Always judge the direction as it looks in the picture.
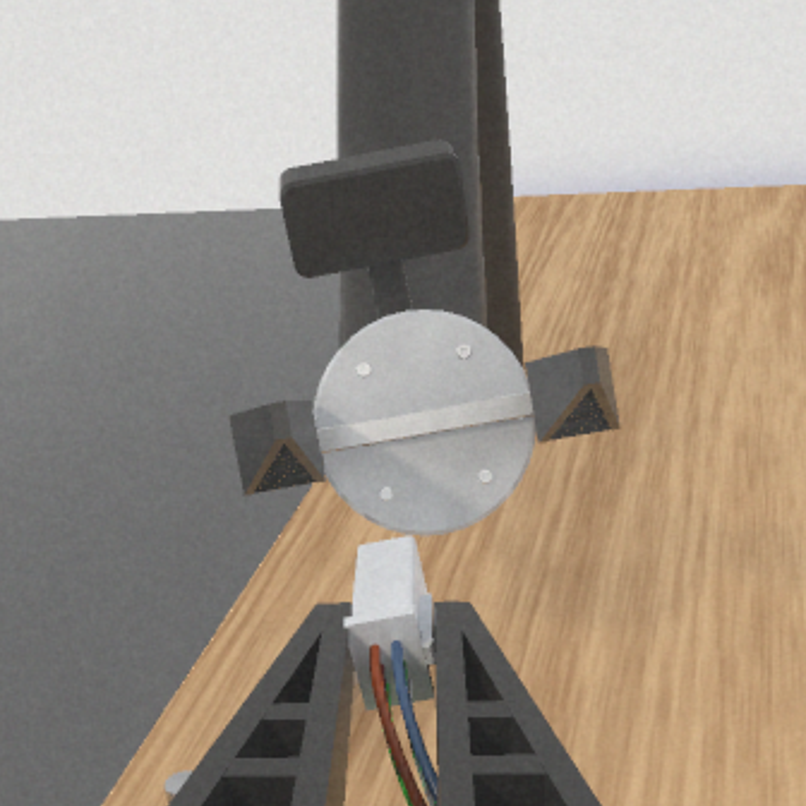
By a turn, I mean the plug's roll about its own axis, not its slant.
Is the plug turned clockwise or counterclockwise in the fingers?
counterclockwise
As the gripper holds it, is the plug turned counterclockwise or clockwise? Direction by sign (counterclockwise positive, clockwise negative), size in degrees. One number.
11
